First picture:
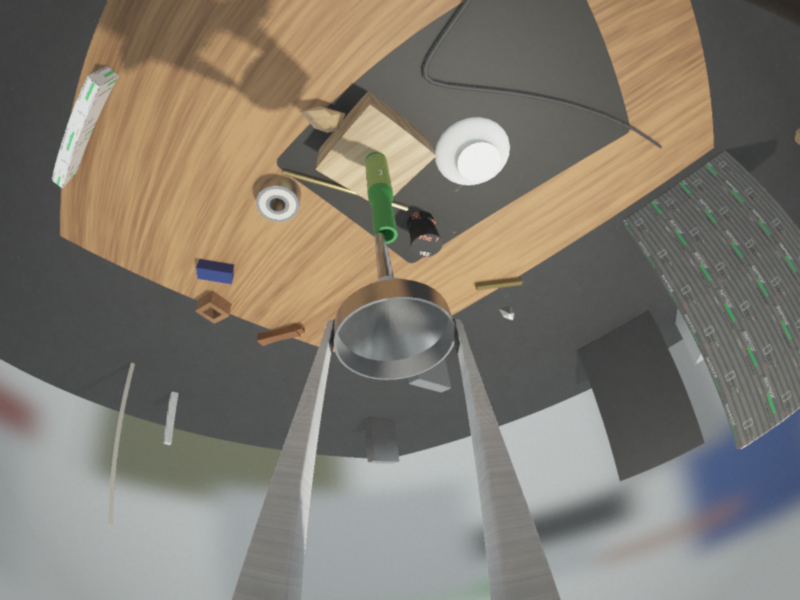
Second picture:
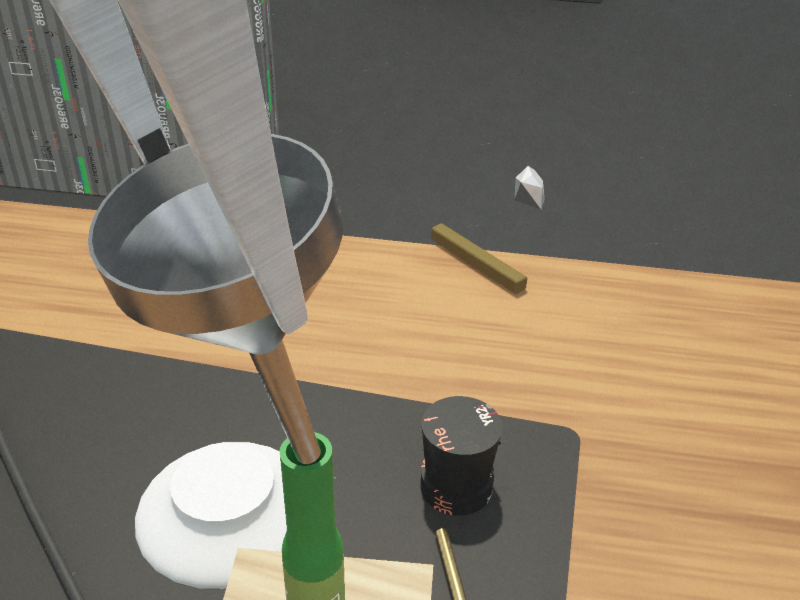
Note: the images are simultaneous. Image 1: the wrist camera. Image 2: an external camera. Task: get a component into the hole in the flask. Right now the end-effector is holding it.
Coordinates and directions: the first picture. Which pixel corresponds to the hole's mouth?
(385, 235)

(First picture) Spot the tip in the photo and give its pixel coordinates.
(379, 237)

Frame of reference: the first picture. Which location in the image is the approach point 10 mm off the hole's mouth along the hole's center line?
(387, 247)

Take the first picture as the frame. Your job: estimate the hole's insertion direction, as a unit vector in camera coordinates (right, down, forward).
[-0.12, -0.80, 0.59]

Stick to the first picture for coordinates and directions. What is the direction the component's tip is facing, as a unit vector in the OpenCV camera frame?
[-0.12, -0.65, 0.75]

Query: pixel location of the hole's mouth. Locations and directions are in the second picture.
(305, 450)

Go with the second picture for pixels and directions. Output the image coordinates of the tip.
(308, 453)

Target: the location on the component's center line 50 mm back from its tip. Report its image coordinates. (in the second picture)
(254, 318)

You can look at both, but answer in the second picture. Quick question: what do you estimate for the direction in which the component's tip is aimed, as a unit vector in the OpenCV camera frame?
[0.16, 0.70, 0.70]

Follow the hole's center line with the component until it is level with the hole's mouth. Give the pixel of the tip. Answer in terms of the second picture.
(308, 461)

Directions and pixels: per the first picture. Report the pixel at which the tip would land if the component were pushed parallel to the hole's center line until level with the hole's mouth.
(379, 234)

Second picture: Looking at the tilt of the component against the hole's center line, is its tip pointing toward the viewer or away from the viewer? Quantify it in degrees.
Away, 6°

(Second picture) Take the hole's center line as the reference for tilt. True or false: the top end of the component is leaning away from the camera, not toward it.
False

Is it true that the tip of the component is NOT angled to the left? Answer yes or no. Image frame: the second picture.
yes

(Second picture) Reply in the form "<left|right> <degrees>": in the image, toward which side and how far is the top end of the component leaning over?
left 11

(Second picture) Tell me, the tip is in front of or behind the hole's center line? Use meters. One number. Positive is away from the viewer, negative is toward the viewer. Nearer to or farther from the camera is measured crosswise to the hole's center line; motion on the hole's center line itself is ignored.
-0.0039

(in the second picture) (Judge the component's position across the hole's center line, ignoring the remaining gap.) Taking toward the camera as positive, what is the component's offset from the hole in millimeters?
3.9 mm

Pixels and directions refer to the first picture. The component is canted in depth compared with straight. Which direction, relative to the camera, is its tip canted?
Away from the camera
